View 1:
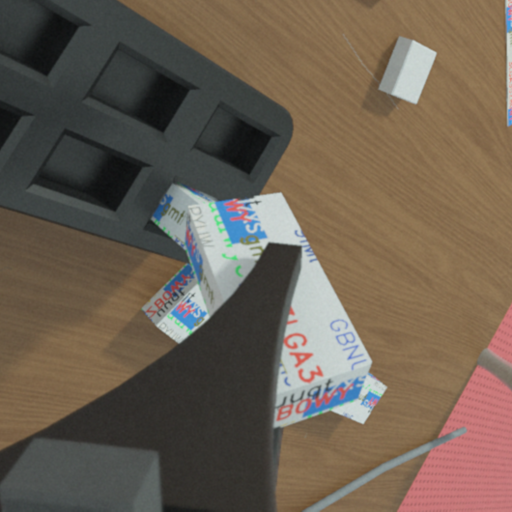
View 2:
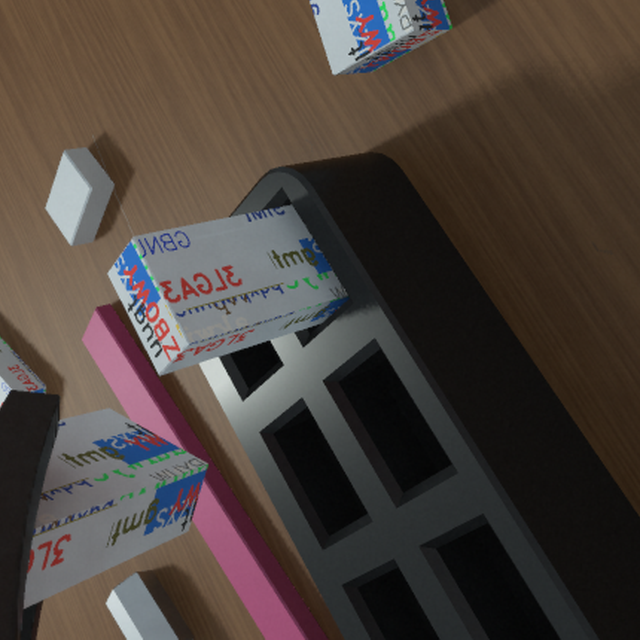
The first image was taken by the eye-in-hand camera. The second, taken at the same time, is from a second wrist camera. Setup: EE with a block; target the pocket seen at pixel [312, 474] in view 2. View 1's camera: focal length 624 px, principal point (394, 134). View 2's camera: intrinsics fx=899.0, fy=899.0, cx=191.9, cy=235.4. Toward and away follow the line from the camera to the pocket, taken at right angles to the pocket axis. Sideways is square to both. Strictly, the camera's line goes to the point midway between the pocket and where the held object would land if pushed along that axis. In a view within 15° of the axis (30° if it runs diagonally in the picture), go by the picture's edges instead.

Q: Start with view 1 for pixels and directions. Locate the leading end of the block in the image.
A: (233, 218)

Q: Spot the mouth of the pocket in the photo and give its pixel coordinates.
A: (145, 95)

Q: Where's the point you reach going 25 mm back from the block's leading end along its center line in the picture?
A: (264, 289)

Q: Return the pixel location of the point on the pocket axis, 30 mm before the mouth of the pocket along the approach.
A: (195, 125)

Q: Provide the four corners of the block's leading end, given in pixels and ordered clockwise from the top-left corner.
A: (187, 205), (280, 192), (273, 229), (184, 244)

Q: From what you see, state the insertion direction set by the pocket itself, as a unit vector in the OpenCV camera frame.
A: [-0.70, -0.32, 0.64]

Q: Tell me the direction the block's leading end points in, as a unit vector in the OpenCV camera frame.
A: [-0.47, -0.58, 0.67]

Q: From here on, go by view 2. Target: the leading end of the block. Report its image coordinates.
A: (148, 467)

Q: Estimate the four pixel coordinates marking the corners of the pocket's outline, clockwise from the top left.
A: (267, 436), (302, 408), (362, 516), (323, 539)

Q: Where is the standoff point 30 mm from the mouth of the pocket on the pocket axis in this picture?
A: (212, 521)

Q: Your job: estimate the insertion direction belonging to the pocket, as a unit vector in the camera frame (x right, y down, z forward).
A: [0.77, -0.16, 0.61]

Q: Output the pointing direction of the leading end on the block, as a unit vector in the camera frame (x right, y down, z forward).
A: [0.56, 0.01, 0.83]

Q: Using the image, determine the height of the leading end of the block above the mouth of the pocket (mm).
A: 47.9

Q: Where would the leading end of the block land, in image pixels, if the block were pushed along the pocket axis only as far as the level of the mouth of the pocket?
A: (323, 397)

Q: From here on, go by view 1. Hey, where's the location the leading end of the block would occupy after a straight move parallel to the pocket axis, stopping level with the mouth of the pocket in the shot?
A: (150, 156)

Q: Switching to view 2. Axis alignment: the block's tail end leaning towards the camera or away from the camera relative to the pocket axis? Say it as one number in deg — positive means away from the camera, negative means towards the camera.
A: -20

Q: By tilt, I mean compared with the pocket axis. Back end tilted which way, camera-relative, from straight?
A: Toward the camera.

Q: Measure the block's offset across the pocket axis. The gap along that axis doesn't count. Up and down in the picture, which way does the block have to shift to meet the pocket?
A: Down

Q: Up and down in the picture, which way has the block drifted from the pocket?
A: Up

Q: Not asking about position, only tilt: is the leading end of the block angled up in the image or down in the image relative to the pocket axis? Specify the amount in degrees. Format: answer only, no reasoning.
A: 1° down

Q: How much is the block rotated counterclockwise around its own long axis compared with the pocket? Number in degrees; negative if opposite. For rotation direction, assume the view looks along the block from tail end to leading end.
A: 36

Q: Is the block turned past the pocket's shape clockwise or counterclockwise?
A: counterclockwise

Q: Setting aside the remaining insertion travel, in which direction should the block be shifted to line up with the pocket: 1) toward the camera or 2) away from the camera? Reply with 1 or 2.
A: 2

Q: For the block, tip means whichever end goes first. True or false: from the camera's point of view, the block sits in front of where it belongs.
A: True

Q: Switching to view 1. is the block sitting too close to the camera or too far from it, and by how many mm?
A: too far from the camera, 14.1 mm
